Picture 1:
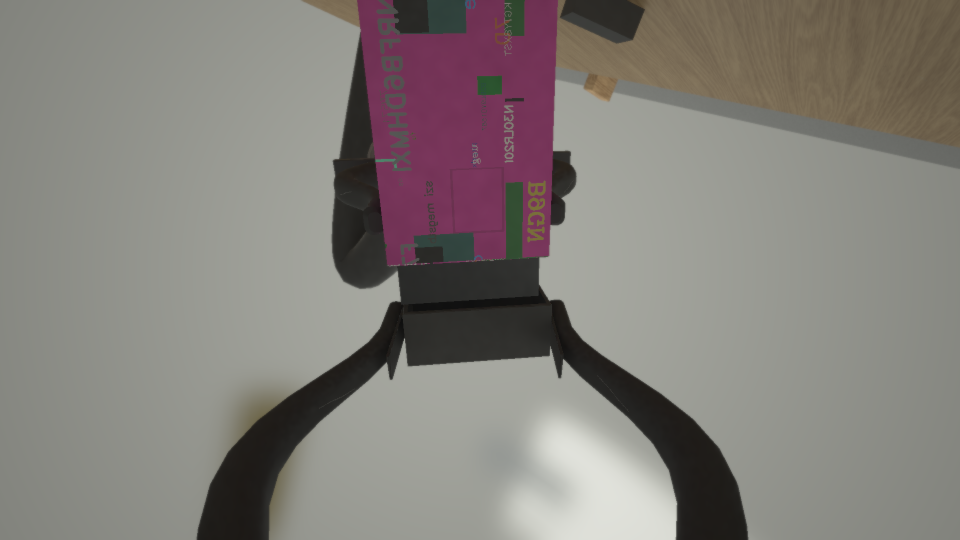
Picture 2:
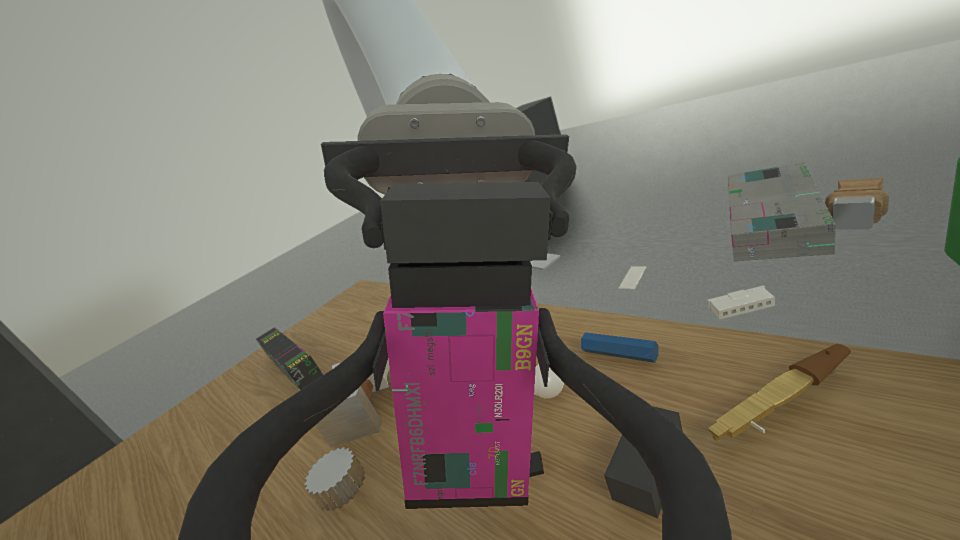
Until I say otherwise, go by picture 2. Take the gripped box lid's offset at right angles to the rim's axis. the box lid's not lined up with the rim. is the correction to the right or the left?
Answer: to the left
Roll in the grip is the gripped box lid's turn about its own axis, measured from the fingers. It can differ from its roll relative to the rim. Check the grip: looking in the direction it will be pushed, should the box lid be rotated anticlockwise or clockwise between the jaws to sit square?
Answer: It should be rotated anticlockwise between the jaws.
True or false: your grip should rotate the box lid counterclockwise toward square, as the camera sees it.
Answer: True
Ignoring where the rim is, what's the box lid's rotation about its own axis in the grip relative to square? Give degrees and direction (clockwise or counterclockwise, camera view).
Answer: 6° clockwise
